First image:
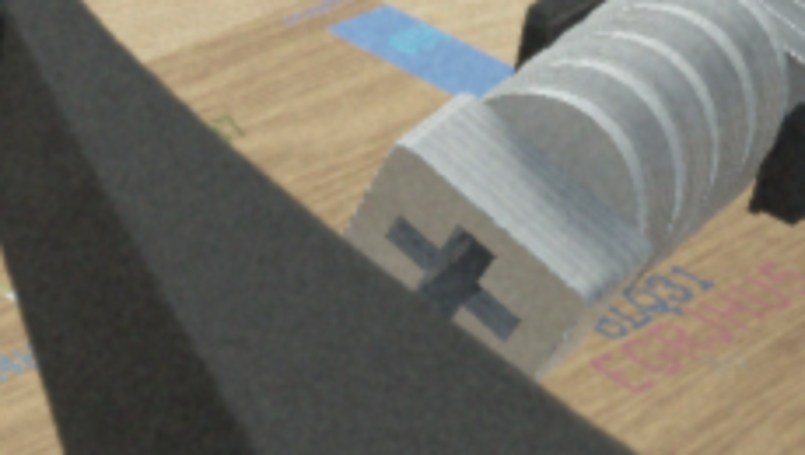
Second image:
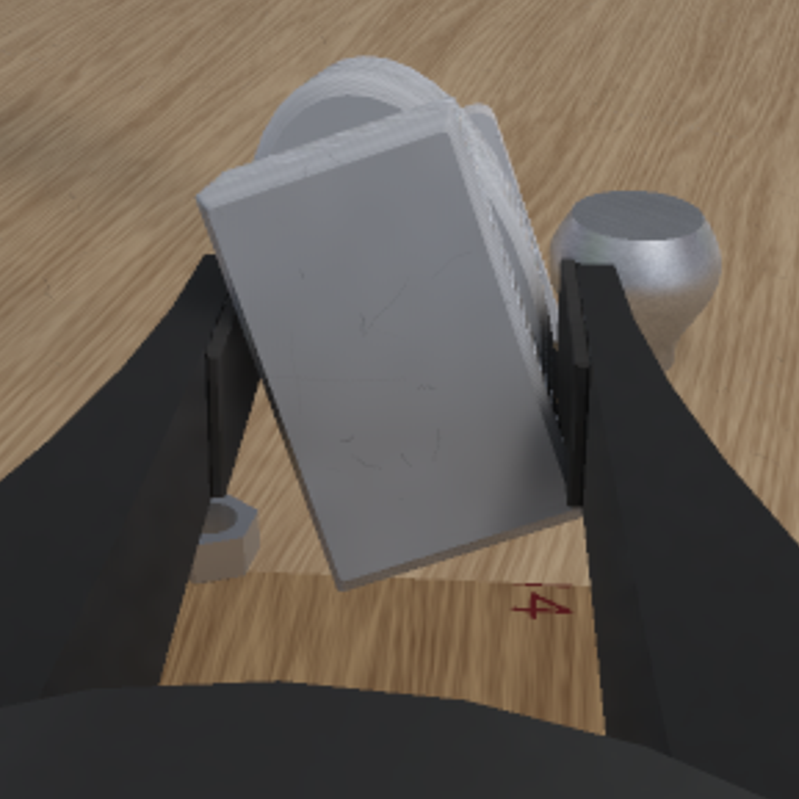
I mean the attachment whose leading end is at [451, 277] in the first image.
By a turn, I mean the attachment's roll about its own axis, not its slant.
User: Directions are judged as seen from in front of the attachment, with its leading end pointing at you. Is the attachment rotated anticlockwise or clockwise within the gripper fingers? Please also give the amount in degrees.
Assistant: 20° clockwise
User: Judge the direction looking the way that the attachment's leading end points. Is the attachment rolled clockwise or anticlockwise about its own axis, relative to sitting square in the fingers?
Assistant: Anticlockwise
